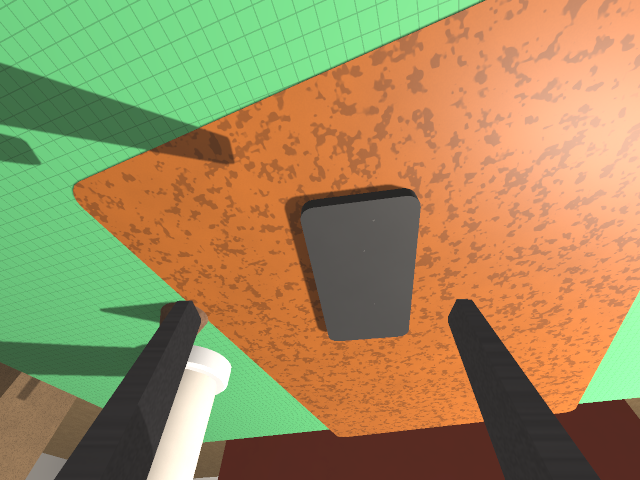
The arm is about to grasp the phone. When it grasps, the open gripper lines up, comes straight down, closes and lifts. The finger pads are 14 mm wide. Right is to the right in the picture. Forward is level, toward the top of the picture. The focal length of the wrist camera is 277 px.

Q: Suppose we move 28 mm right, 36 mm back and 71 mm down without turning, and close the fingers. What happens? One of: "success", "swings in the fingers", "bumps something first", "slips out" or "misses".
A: misses

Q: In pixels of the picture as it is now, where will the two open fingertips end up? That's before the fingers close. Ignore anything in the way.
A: [290, 254] and [438, 253]

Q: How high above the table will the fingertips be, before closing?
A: 16 mm

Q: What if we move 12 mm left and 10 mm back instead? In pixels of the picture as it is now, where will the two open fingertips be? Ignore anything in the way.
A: [175, 324] and [415, 323]

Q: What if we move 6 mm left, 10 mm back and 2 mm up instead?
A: [186, 328] and [430, 327]

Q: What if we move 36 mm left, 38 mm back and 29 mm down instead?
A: [169, 306] and [346, 305]

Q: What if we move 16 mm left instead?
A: [154, 309] and [409, 308]

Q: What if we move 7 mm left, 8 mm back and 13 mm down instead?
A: [196, 294] and [420, 293]

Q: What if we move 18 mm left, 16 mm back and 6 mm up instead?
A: [159, 346] and [401, 345]

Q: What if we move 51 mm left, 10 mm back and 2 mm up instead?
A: [76, 328] and [318, 327]

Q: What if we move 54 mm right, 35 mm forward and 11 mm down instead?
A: [339, 219] and [636, 217]
